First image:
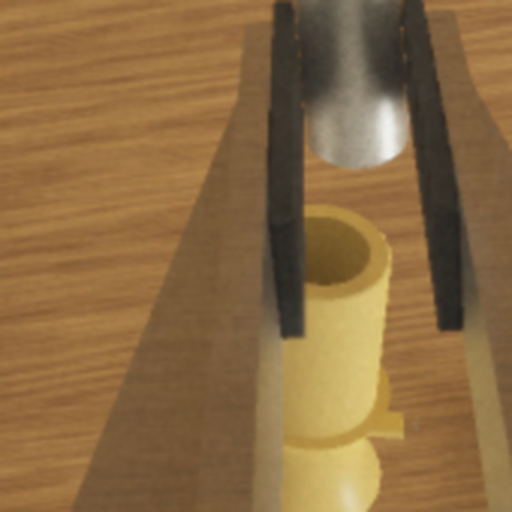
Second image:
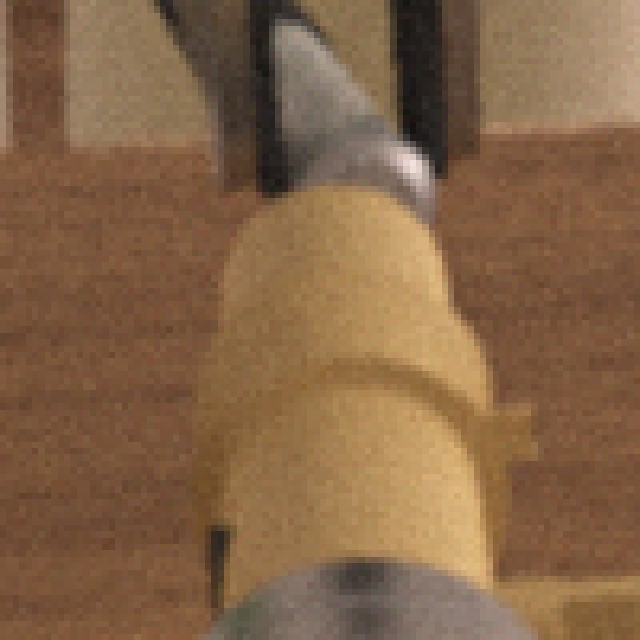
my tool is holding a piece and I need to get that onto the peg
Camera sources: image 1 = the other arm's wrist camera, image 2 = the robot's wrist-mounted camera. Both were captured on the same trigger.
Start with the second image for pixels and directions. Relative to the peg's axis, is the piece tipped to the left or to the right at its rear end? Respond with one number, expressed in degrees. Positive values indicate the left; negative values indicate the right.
6.7
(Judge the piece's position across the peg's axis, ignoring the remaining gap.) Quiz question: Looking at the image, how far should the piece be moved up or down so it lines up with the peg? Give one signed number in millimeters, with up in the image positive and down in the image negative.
+2.8 mm
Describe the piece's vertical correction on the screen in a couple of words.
Move it up
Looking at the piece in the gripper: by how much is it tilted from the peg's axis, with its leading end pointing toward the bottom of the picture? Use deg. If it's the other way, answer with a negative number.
-6.2
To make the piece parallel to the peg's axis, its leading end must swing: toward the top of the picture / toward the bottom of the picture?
down
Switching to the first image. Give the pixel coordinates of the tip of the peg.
(358, 149)
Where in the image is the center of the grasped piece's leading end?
(320, 249)
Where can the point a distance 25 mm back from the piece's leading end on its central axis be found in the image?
(309, 385)
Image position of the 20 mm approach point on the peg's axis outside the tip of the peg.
(367, 280)
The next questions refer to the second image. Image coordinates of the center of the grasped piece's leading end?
(332, 290)
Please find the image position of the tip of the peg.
(369, 211)
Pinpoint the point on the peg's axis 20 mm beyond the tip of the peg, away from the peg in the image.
(408, 266)
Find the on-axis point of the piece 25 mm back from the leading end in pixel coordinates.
(341, 409)
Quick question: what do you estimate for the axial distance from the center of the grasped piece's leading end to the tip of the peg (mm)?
16.4
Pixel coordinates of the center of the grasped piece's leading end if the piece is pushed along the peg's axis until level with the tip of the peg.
(305, 244)
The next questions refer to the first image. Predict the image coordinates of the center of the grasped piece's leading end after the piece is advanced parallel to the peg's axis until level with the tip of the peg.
(310, 142)
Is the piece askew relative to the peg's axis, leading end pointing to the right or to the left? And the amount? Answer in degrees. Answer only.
7.2° right
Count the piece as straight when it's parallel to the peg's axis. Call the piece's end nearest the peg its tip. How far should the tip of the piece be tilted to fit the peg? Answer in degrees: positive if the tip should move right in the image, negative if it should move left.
-7.2°
